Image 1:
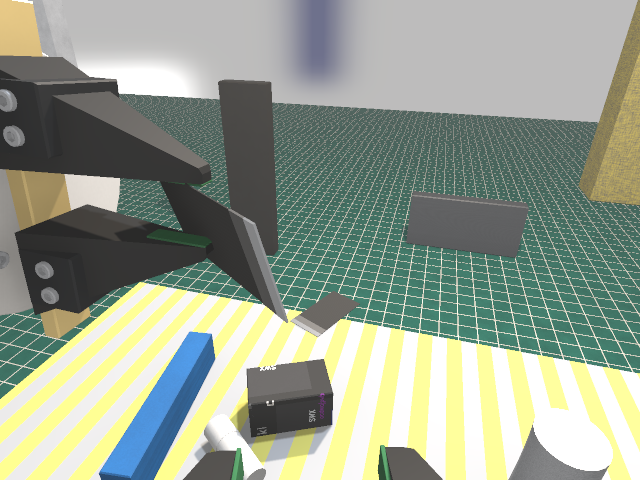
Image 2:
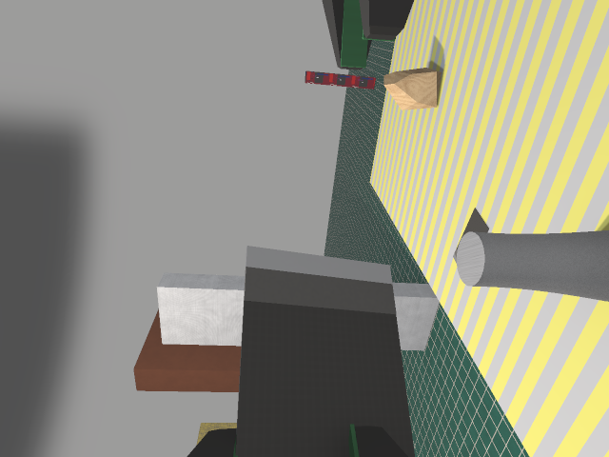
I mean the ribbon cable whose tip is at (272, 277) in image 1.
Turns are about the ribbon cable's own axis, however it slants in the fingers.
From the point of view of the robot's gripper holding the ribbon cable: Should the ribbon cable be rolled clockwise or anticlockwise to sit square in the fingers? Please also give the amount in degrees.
anticlockwise, 19.1°

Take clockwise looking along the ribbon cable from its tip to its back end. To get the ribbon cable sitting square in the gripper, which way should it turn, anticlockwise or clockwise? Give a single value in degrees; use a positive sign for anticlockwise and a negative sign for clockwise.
-19.1

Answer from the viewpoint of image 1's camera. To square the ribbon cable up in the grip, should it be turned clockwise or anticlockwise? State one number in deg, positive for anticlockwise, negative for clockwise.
-19.1
